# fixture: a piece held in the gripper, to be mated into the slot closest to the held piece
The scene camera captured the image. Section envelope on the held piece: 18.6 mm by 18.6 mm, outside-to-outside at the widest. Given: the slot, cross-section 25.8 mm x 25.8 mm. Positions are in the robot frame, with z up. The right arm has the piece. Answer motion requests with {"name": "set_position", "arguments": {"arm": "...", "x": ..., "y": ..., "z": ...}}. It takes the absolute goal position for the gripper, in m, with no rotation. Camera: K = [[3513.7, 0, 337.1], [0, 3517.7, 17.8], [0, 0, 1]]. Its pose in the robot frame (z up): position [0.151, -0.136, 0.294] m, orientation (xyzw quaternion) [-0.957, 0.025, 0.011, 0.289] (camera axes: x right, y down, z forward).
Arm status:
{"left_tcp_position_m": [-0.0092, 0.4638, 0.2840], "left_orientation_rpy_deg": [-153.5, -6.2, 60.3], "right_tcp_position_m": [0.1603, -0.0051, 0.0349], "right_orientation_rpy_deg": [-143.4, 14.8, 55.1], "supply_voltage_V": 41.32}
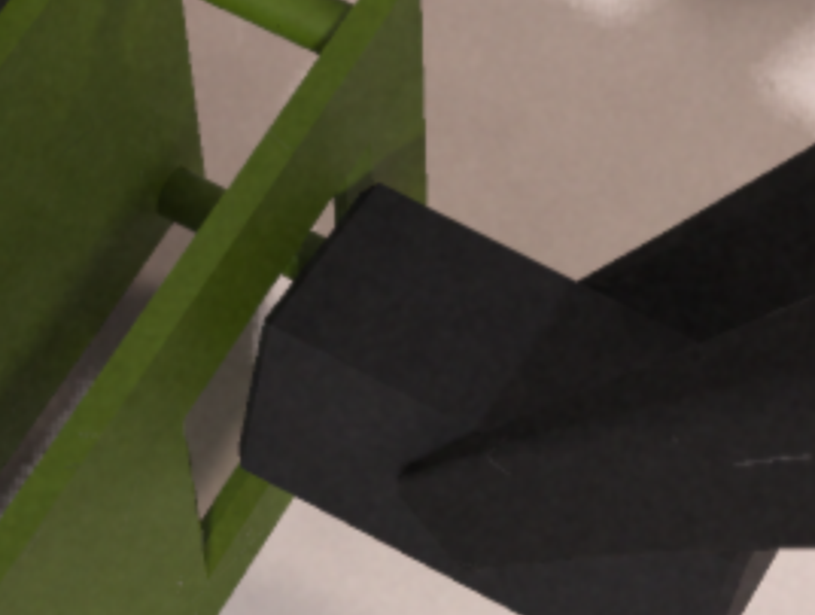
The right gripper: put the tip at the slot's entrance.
{"name": "set_position", "arguments": {"arm": "right", "x": 0.1590, "y": -0.0056, "z": 0.0281}}
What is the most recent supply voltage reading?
41.32 V
